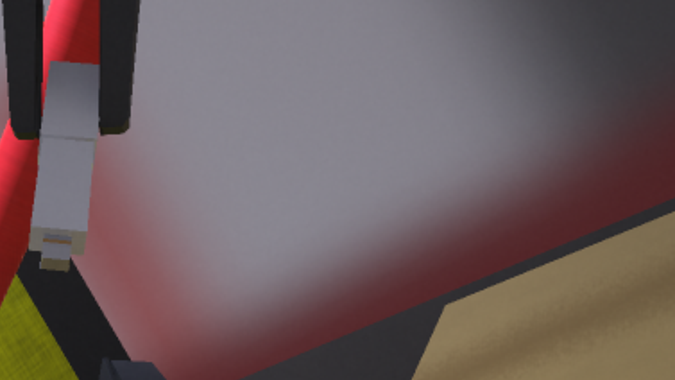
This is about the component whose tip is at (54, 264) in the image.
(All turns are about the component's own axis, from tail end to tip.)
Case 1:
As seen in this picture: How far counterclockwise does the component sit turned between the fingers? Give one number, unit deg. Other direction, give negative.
-10.3
